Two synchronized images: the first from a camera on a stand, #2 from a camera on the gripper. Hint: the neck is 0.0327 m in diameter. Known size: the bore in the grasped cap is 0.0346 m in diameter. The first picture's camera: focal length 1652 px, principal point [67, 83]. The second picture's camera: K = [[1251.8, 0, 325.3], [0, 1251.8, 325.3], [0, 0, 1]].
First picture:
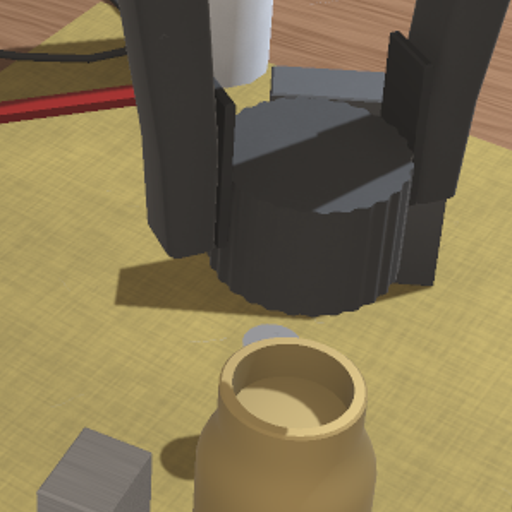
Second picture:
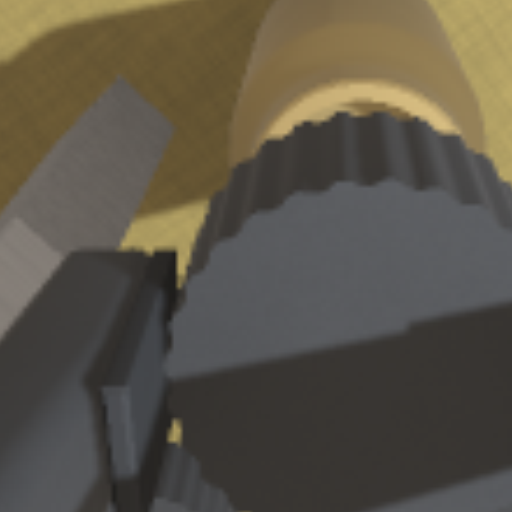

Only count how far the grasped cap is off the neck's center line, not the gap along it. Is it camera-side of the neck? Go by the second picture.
Yes.
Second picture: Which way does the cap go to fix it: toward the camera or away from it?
Away from the camera, 1 mm.
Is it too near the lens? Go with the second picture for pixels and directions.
Yes
